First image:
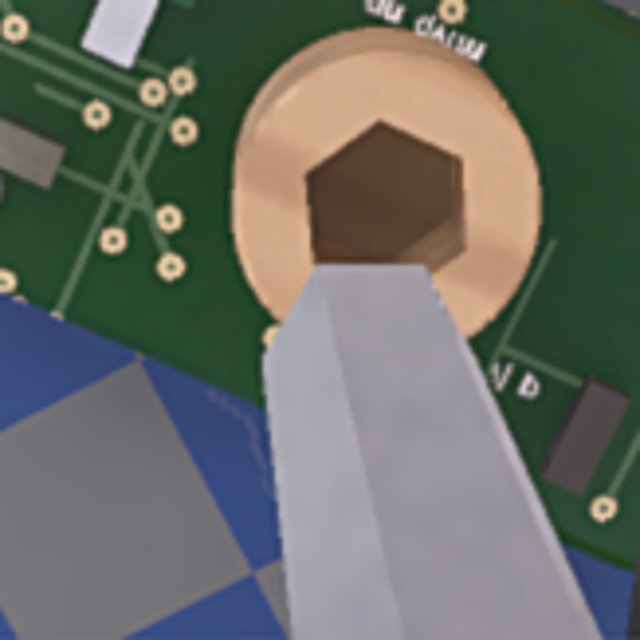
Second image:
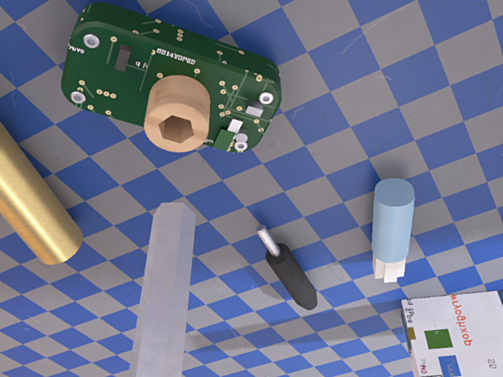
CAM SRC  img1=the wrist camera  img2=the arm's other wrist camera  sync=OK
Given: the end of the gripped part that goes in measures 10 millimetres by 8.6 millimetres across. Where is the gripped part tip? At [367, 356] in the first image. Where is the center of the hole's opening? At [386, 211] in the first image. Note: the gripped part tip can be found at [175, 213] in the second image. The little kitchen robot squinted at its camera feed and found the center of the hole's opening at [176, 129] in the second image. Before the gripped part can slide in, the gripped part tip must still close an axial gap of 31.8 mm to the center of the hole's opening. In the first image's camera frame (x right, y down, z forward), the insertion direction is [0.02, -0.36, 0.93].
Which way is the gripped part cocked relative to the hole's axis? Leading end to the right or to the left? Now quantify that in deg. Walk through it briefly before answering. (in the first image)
Leading end at [367, 356]
30 mm back along its center line: [414, 522]
If it were straight, that would be at [399, 529]
The difference has a component of 15.4 px to the right
At about 27.06 px/mm, that's 15.4 / 27.06 = 0.6 mm
Its back end leans asin(0.6 / 30) = 1° that way, so its leading end points to the left
So: left, 1°

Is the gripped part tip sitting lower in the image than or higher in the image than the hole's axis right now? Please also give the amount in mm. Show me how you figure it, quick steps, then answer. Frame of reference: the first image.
Leading end at [367, 356], hole at [386, 211]
Gap along the axis ≈ 31.8 mm
Pushed straight in, it lands at [346, 237]
Its miss has a component of 26.0 px toward the bottom of the picture
Scale that way ≈ 17.74 px/mm
Offset = 26.0 / 17.74 = 1.5 mm
So: lower, 1.5 mm

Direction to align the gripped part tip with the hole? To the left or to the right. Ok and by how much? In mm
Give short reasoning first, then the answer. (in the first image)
Leading end at [367, 356], hole at [386, 211]
Gap along the axis ≈ 31.8 mm
Pushed straight in, it lands at [346, 237]
Its miss has a component of 39.6 px to the left
Scale that way ≈ 17.52 px/mm
Offset = 39.6 / 17.52 = 2.3 mm
So: right, 2.3 mm
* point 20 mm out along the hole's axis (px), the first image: [404, 277]
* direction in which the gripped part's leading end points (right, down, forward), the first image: [0.00, -0.35, 0.94]
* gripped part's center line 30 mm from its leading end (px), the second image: [160, 328]
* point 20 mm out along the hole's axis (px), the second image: [170, 181]
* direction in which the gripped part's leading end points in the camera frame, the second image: [0.00, -0.73, 0.68]
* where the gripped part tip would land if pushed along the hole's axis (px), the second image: [184, 125]

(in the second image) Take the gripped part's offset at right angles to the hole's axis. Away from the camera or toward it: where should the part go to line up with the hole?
Away from it

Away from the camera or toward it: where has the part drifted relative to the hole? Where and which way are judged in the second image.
Toward it
